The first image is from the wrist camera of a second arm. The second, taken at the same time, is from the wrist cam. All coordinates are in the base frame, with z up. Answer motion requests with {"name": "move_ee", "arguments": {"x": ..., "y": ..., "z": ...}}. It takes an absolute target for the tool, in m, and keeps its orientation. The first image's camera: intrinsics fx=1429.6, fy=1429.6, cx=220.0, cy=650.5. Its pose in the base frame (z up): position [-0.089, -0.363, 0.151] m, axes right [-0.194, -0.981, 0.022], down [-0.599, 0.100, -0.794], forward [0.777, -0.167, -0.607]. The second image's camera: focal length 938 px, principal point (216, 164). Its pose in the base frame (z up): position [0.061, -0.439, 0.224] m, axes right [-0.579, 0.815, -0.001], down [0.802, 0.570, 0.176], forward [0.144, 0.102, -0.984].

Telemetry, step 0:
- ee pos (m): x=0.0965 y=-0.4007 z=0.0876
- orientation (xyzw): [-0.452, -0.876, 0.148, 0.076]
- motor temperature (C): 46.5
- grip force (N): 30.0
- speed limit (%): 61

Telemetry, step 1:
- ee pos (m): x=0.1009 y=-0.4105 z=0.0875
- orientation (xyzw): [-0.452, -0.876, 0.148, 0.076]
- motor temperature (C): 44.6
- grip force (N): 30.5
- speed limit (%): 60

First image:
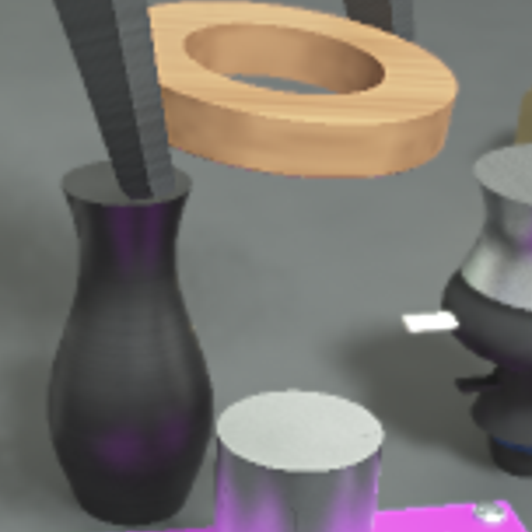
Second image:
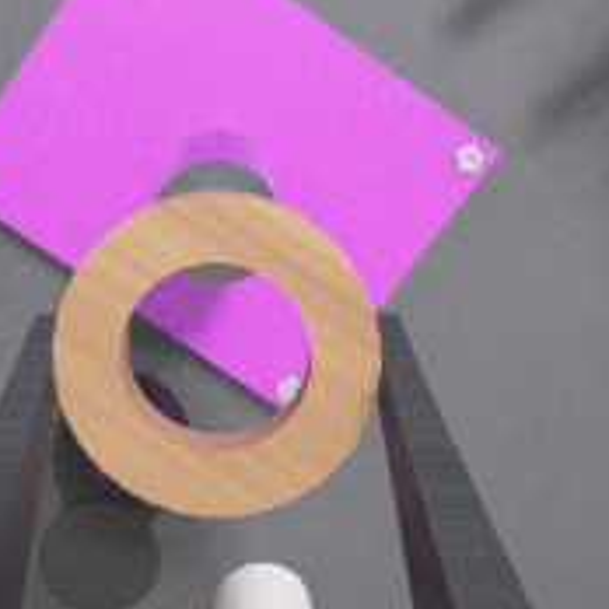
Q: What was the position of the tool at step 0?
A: x=0.0965 y=-0.4007 z=0.0876
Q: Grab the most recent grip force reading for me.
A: 30.5 N
